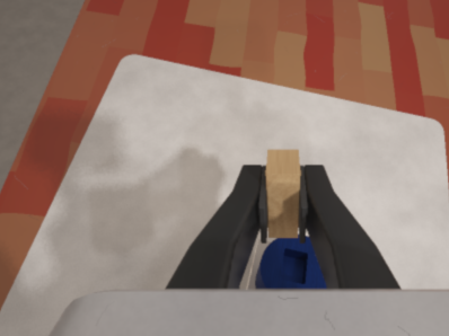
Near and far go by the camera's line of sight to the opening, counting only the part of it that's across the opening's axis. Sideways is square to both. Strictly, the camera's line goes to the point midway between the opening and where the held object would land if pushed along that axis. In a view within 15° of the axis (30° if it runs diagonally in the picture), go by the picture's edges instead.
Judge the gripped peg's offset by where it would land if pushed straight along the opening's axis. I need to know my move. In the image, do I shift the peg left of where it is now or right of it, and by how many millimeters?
Right of it, 13.0 mm
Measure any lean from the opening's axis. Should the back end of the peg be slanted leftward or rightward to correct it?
It should be slanted rightward.
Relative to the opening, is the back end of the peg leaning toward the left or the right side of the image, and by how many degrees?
Toward the left side, 15 degrees
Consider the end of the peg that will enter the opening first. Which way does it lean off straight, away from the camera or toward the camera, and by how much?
Toward the camera, 9°
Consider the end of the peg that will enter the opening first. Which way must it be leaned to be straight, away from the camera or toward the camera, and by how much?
Away from the camera, 9°
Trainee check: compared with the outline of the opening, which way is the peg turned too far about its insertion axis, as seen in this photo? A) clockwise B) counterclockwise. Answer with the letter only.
B
